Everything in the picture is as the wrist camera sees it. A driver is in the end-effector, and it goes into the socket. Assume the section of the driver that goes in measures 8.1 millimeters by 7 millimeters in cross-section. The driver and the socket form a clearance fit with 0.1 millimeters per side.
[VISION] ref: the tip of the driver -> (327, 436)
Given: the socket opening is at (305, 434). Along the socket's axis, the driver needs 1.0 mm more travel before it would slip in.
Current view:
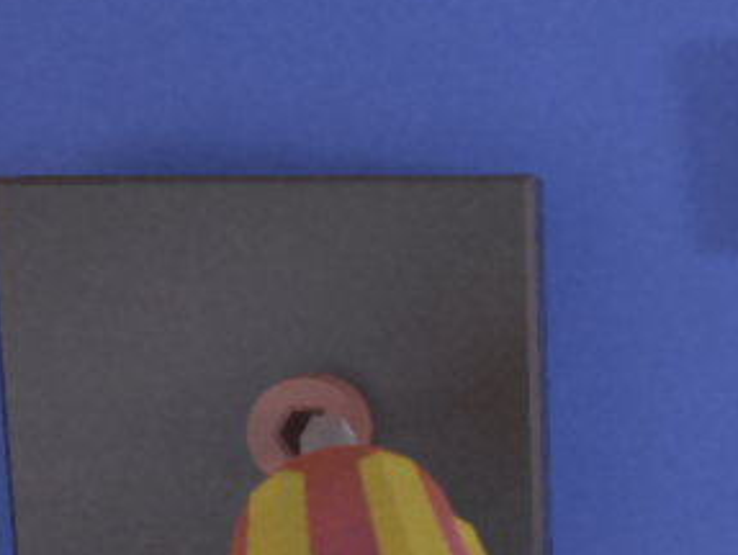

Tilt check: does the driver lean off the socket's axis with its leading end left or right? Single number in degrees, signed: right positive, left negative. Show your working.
Leading end at (327, 436)
30 mm back along its center line: (337, 494)
If it were straight, that would be at (273, 480)
The difference has a component of 61.4 px right
At about 7.93 px/mm, that's 61.4 / 7.93 = 7.7 mm
Its tail end leans asin(7.7 / 30) = 15° that way, so its leading end points left
Final answer: -15
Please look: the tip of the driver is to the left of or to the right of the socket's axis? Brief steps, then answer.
Leading end at (327, 436), socket at (305, 434)
Gap along the axis ≈ 1.0 mm
Pushed straight in, it lands at (329, 435)
Its miss has a component of 23.8 px right
Scale that way ≈ 6.64 px/mm
Offset = 23.8 / 6.64 = 3.6 mm
Final answer: Right
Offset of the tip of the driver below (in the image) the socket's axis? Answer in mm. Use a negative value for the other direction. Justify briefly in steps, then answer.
Leading end at (327, 436), socket at (305, 434)
Gap along the axis ≈ 1.0 mm
Pushed straight in, it lands at (329, 435)
Its miss has a component of 1.5 px toward the bottom of the picture
Scale that way ≈ 6.35 px/mm
Offset = 1.5 / 6.35 = 0.2 mm
Final answer: 0.2
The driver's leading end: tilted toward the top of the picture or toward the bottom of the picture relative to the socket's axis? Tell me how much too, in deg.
Up, 5°
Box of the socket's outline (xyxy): [279, 411, 331, 457]
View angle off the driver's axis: 15°
